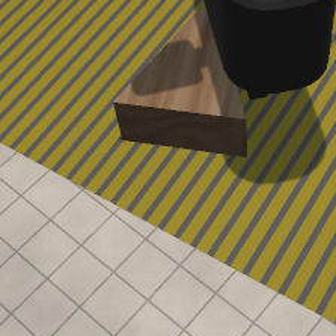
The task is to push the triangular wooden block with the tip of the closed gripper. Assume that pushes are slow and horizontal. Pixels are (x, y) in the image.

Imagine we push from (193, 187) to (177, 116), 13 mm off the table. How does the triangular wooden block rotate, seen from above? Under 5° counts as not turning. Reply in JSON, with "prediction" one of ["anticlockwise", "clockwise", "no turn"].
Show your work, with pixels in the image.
In the image, it goes mostly up.
The center of mass is at (192, 89). Projected to the push's height, it's at (192, 96).
The push's line passes left of the center of mass.
Pushing up, left of the center of mass, turns it clockwise.
Answer: {"prediction": "clockwise"}
